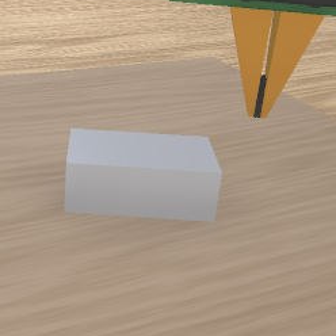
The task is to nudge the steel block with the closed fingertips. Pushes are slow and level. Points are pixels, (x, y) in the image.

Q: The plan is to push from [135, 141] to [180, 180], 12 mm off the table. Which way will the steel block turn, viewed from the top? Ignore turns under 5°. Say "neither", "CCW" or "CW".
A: CW
